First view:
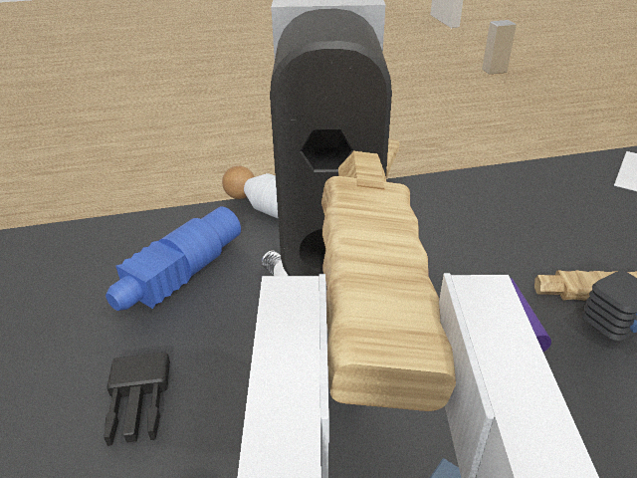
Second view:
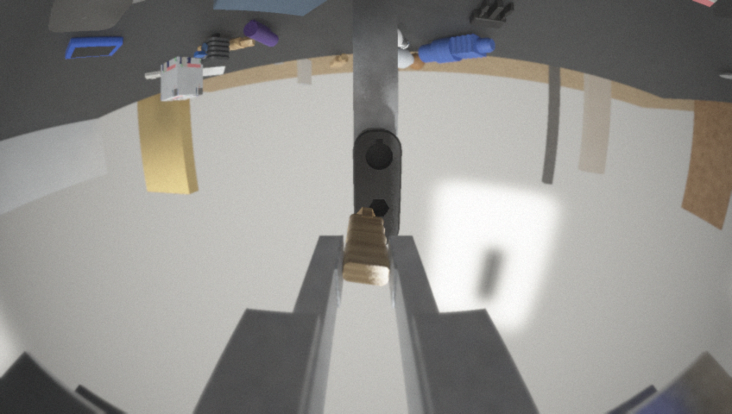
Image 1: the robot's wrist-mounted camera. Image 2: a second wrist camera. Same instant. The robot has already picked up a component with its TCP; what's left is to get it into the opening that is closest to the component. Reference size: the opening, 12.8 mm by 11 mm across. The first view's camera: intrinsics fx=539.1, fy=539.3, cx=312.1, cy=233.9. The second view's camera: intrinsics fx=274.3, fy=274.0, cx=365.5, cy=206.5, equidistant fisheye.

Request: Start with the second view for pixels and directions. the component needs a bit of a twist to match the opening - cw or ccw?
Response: ccw
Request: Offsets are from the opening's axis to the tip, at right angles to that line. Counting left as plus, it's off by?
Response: 8.0 mm
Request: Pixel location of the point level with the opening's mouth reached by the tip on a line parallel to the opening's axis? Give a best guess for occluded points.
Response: [366, 208]
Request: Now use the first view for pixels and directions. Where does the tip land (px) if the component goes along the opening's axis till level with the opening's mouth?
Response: [358, 148]
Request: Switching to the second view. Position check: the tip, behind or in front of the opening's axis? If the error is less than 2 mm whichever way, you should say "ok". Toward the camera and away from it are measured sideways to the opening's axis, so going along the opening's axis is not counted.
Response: ok
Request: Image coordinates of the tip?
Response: [365, 215]
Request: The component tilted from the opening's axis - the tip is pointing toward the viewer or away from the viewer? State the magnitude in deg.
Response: 0 deg
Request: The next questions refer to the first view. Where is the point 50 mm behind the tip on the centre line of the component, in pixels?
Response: [383, 322]
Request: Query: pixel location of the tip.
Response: [361, 169]
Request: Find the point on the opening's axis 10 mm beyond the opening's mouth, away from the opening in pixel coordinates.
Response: [327, 170]
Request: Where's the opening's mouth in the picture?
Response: [326, 151]
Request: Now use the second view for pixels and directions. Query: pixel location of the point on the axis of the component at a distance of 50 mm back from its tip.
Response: [365, 257]
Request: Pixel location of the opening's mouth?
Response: [378, 208]
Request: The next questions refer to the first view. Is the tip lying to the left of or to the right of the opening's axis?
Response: right
